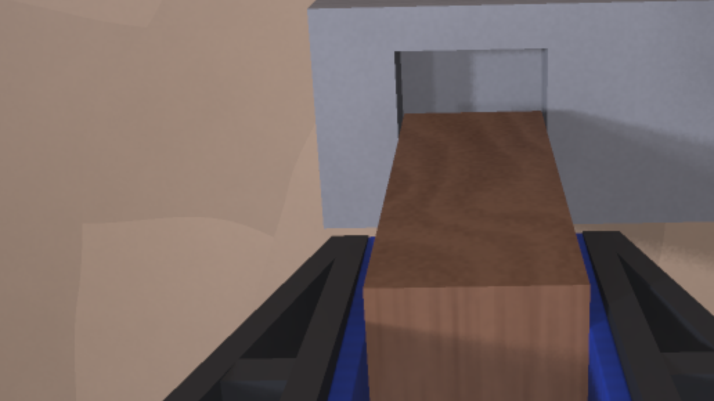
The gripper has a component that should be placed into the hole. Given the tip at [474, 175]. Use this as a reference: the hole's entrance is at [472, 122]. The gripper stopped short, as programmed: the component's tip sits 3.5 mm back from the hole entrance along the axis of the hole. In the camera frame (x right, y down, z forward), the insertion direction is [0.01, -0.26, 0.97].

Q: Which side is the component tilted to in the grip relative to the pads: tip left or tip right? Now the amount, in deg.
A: 0°

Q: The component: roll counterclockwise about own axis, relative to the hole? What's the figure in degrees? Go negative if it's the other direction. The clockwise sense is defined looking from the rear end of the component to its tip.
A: 0

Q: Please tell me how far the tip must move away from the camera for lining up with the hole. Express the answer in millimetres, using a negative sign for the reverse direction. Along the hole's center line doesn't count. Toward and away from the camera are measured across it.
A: -6.1

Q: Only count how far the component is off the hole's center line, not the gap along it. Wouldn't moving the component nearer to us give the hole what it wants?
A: Yes
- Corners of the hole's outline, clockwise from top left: [394, 51], [547, 48], [547, 190], [400, 192]
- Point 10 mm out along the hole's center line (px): [472, 150]
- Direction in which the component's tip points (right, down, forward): [0.01, -0.26, 0.97]
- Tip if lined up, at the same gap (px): [472, 131]
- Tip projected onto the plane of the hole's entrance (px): [473, 165]
